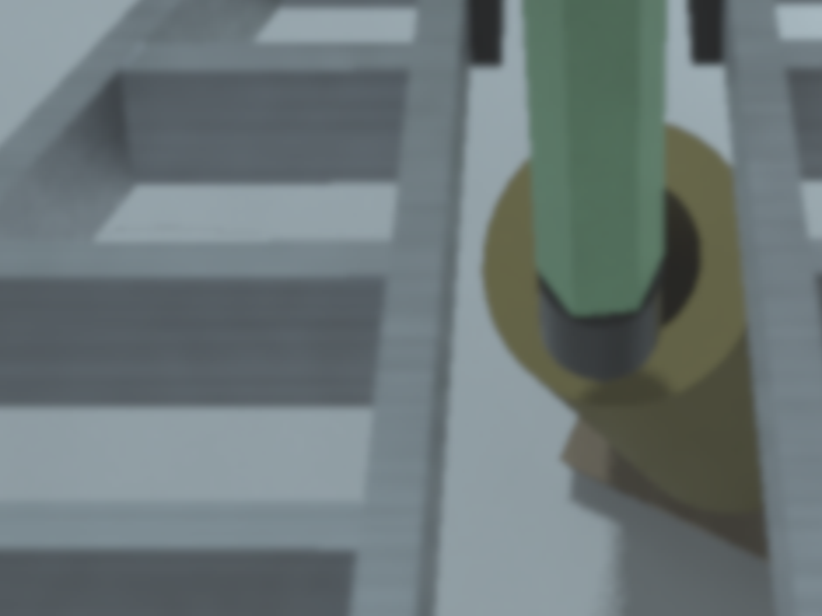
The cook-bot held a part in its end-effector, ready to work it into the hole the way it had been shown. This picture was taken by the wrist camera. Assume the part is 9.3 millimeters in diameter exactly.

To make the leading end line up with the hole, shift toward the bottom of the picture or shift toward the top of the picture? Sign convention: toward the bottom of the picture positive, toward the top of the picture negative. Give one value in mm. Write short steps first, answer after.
Leading end at (600, 328), hole at (620, 257)
Gap along the axis ≈ 9.5 mm
Pushed straight in, it lands at (626, 356)
Its miss has a component of 99.5 px toward the bottom of the picture
Scale that way ≈ 12.61 px/mm
Offset = 99.5 / 12.61 = 7.9 mm
Final answer: -7.9
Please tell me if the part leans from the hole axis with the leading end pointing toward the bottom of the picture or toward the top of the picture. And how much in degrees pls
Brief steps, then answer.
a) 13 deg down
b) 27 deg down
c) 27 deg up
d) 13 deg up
Leading end at (600, 328)
30 mm back along its center line: (597, 125)
If it were straight, that would be at (499, 223)
The difference has a component of 96.8 px toward the top of the picture
At about 14.84 px/mm, that's 96.8 / 14.84 = 6.5 mm
Its back end leans asin(6.5 / 30) = 13° that way, so its leading end points toward the bottom of the picture
Final answer: a
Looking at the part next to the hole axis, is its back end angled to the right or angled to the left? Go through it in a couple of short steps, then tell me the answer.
Leading end at (600, 328)
30 mm back along its center line: (597, 125)
If it were straight, that would be at (499, 223)
The difference has a component of 94.2 px to the right
At about 14.61 px/mm, that's 94.2 / 14.61 = 6.4 mm
Its back end leans asin(6.4 / 30) = 12° that way, so its leading end points to the left
Final answer: Right
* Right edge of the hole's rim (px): (702, 251)
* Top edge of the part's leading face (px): (599, 284)
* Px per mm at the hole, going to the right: 12.0
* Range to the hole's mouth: 20.1 cm
